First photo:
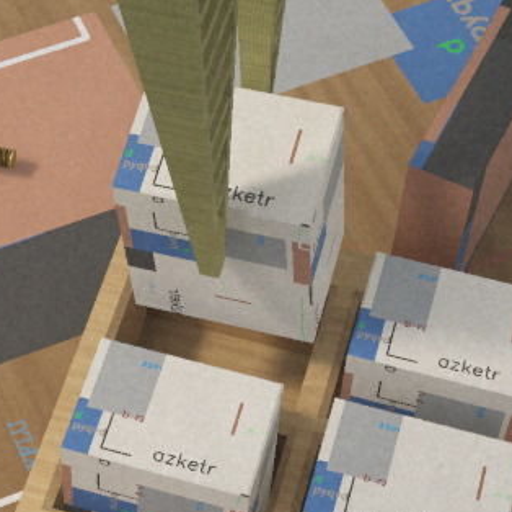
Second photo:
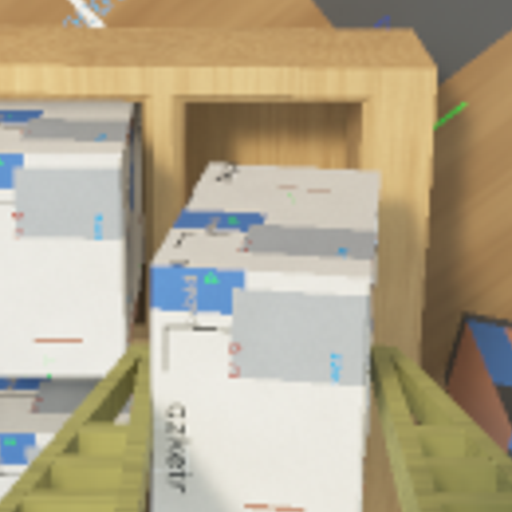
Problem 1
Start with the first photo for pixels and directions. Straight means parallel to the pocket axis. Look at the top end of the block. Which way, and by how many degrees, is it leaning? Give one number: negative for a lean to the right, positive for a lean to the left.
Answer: +5.0°
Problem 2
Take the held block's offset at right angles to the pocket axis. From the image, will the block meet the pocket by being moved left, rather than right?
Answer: Yes
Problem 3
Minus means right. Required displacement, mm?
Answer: 4.1 mm
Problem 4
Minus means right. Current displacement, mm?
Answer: -4.1 mm
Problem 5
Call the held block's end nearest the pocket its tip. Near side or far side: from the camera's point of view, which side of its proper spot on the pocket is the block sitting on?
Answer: Far side
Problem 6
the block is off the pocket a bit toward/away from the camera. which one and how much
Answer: away, 2.3 mm
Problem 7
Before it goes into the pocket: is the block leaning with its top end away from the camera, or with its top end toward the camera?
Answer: toward
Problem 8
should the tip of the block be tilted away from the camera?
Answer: no
